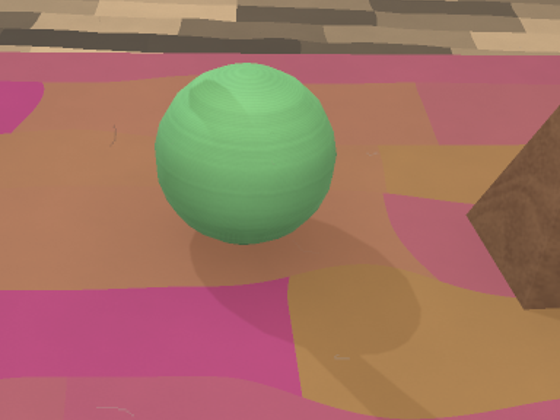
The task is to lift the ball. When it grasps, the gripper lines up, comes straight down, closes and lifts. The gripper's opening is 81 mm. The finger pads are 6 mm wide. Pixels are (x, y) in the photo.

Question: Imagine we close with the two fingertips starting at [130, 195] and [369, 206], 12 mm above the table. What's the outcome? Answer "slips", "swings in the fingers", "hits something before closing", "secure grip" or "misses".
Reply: secure grip
